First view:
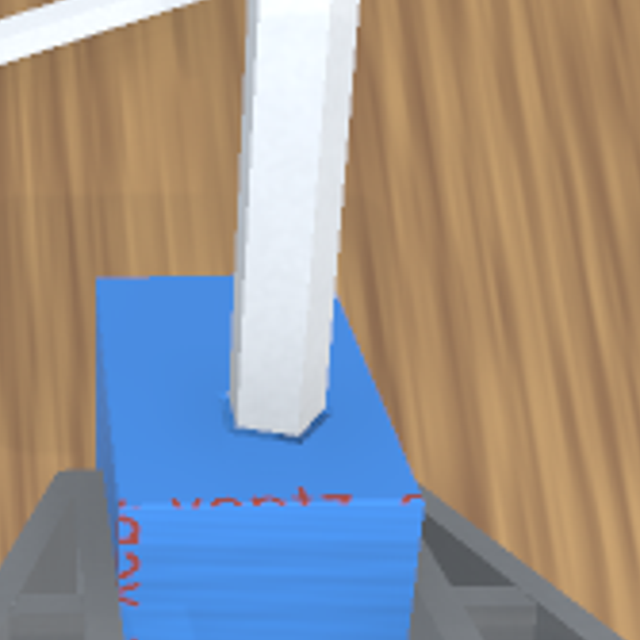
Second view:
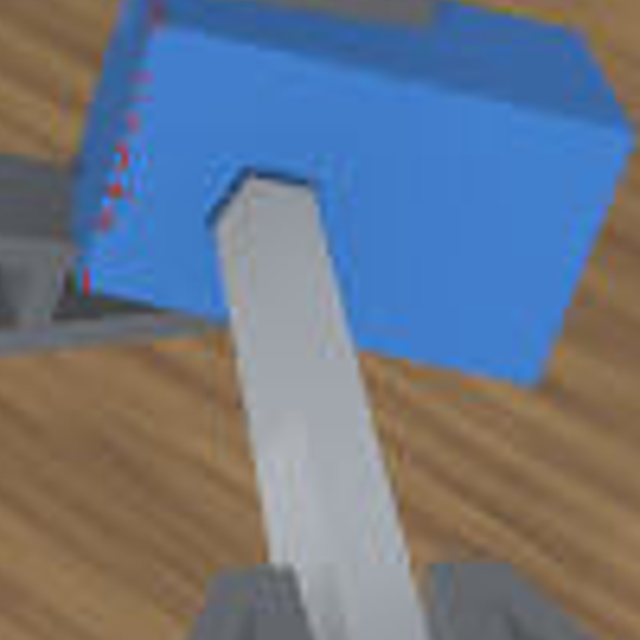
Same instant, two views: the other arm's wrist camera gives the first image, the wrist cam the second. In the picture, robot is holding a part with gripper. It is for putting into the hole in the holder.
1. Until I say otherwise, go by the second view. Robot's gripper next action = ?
It's lined up and straight, so push it straight in.
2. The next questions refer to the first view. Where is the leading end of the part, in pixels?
(273,409)
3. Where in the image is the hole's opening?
(272,411)
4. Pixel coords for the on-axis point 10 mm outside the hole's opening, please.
(279,289)
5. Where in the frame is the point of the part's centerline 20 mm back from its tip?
(290,153)
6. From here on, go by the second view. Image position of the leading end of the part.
(268,221)
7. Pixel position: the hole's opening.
(268,219)
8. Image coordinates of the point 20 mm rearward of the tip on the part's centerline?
(300,368)
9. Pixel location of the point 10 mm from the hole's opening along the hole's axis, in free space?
(283,287)
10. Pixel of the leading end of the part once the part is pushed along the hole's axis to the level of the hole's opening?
(268,220)
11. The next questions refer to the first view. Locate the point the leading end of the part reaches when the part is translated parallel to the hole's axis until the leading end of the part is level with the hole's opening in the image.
(273,411)
